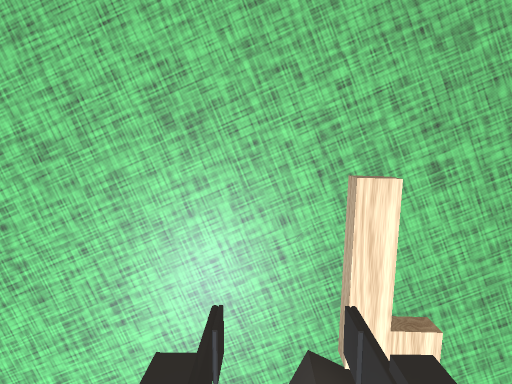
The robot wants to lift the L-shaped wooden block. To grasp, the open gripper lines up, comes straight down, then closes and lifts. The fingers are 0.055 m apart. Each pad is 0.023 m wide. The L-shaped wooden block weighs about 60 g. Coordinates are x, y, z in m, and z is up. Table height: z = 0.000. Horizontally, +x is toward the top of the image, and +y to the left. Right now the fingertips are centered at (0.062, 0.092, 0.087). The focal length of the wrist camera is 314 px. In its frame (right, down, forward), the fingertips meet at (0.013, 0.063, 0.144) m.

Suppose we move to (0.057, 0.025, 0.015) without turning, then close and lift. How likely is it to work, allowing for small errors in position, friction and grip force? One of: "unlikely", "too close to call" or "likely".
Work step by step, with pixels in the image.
Open fingertips: (333, 277) and (414, 278)
Their height above the table: 0.015 m
Way in: clear.
The fingers overlap it by 0.005 m from their tips.
Width at the pads: 0.029 m
Once gripped, the pads press on it head-on.
Weight: about 60 g
Center of mass: (376, 287), 0.011 m horizontally from the middle of where it's gripped
The pads can hold that.
Answer: likely
